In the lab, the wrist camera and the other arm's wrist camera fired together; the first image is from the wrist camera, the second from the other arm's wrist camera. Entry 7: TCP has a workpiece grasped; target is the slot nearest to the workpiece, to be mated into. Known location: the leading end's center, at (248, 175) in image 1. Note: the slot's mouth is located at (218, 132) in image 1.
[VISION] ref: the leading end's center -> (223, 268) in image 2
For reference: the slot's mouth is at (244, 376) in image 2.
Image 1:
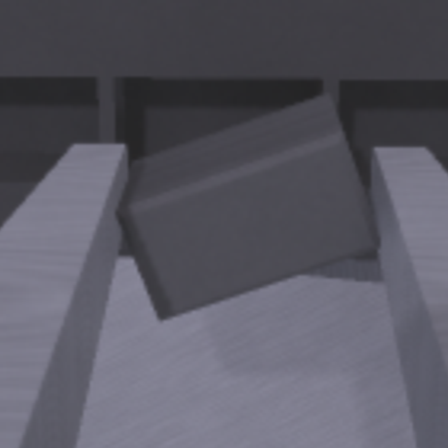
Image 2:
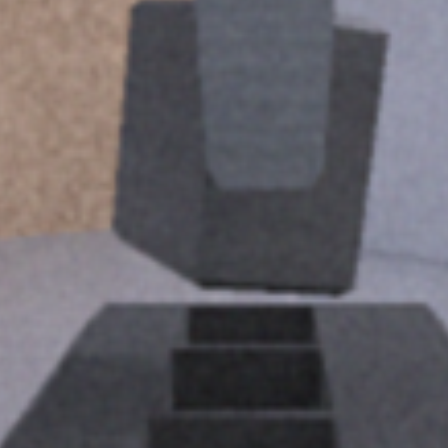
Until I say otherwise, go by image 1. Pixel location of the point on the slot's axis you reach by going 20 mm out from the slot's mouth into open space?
(212, 195)
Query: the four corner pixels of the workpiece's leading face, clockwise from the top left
(141, 164), (324, 100), (355, 187), (175, 248)
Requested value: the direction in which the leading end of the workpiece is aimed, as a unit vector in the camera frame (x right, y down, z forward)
[0.02, -0.24, 0.97]
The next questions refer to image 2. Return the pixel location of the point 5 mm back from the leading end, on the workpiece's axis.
(229, 208)
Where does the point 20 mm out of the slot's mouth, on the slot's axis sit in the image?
(243, 145)
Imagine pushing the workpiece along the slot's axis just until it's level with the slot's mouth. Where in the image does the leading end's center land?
(224, 386)
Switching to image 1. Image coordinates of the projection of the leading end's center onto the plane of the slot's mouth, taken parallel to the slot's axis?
(248, 145)
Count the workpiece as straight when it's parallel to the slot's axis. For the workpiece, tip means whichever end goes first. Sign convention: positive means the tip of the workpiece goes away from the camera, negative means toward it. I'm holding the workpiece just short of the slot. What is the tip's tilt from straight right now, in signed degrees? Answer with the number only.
7
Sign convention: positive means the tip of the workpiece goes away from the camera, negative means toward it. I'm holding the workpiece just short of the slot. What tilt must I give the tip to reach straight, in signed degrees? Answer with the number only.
-7
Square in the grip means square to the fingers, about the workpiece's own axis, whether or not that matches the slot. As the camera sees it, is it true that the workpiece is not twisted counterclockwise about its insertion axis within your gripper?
No
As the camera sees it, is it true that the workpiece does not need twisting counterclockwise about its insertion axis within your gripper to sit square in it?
Yes
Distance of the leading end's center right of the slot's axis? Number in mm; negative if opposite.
4.1
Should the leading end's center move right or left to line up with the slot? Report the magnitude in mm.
Left, 4.1 mm
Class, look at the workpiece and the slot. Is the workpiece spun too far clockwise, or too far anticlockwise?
anticlockwise
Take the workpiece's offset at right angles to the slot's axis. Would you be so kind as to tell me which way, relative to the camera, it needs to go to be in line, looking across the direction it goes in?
Toward the camera
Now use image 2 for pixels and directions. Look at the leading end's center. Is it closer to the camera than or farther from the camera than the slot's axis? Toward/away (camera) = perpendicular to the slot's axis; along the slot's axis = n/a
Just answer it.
Closer
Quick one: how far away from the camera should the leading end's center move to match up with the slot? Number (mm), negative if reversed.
4.0
